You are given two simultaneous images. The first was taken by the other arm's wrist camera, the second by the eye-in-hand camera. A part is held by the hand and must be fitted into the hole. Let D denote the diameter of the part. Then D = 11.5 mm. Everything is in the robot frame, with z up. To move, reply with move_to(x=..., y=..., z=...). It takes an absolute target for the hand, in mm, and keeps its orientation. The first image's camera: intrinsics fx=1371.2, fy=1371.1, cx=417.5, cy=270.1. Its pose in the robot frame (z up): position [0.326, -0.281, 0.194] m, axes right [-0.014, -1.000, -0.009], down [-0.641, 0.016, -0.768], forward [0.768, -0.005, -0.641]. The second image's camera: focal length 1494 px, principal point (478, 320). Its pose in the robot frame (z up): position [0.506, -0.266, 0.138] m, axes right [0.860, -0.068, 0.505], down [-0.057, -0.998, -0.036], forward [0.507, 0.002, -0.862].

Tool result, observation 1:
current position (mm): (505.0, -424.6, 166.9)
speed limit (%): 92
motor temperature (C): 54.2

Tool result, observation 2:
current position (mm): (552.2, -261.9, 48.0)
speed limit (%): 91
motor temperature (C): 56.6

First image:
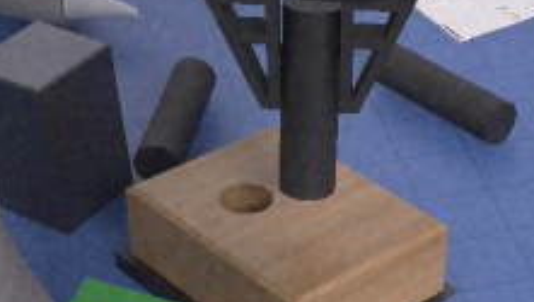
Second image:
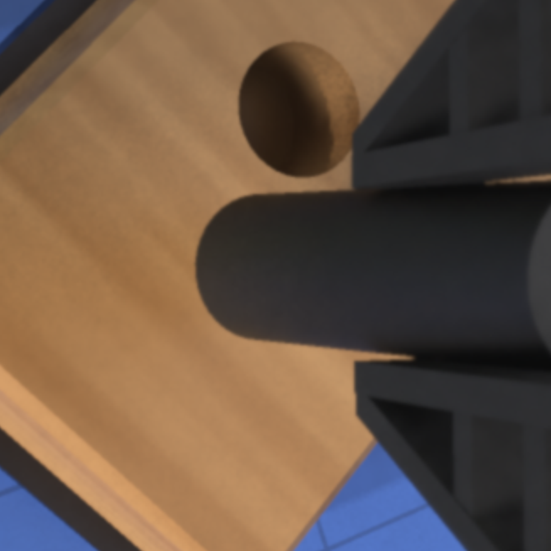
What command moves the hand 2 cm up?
move_to(x=552.2, y=-261.9, z=68.0)

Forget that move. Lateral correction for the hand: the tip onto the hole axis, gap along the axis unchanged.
move_to(x=561.0, y=-248.6, z=48.3)

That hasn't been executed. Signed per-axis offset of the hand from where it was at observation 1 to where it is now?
(47.2, 162.7, -118.9)

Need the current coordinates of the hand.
(552.2, -261.9, 48.0)

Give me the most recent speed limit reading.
91%
